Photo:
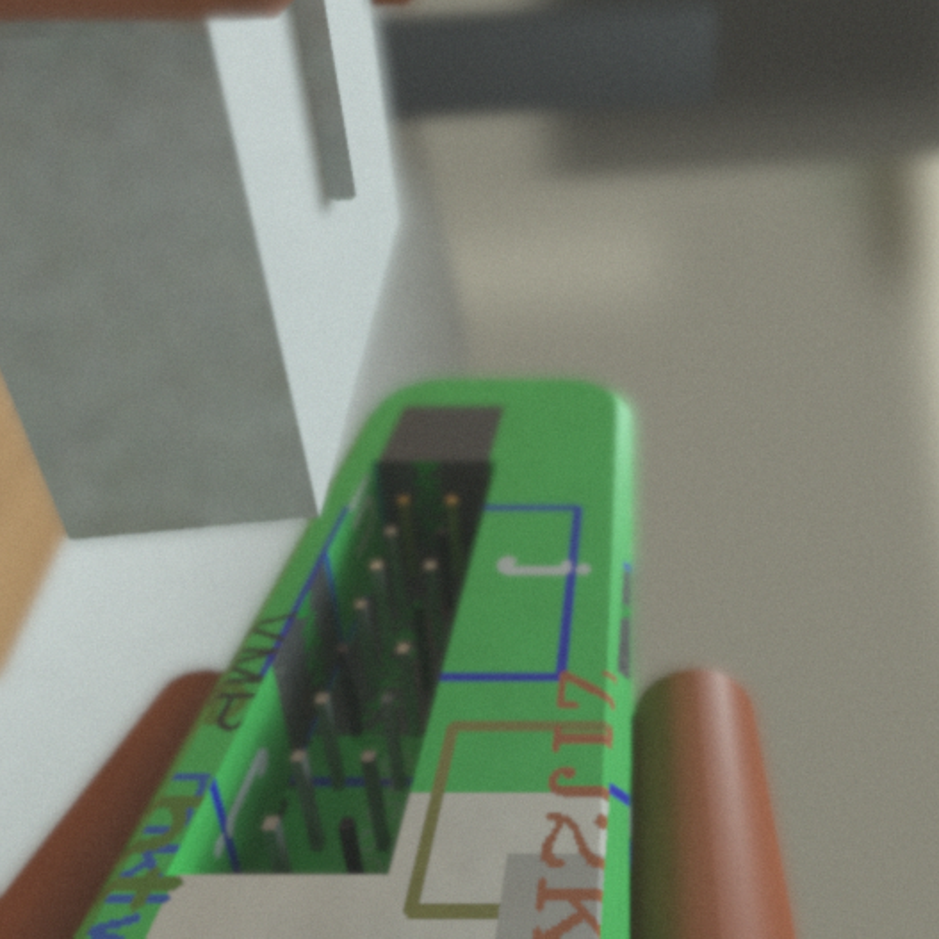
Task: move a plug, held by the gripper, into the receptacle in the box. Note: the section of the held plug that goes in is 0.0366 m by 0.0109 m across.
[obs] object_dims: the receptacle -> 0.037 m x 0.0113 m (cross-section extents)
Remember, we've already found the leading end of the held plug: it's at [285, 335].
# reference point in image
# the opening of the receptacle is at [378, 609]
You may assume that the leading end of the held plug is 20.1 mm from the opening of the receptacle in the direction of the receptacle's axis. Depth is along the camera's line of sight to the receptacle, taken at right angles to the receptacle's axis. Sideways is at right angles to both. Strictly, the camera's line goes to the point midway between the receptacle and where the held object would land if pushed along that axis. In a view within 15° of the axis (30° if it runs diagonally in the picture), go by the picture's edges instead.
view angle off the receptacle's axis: 49 degrees
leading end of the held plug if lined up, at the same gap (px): [339, 357]
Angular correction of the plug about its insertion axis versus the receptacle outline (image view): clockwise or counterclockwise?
clockwise
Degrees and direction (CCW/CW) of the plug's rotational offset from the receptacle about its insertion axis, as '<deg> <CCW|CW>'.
8 CCW
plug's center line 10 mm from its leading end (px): [253, 189]
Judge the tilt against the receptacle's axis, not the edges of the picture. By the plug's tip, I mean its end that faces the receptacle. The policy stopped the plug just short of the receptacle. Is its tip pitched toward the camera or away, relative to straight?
Its tip is pitched away from the camera.
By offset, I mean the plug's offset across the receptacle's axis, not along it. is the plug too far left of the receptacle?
yes
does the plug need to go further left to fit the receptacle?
no
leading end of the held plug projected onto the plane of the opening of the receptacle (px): [329, 579]
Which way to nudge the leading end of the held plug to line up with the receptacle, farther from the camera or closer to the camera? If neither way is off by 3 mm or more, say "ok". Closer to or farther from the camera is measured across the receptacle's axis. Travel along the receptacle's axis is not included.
closer
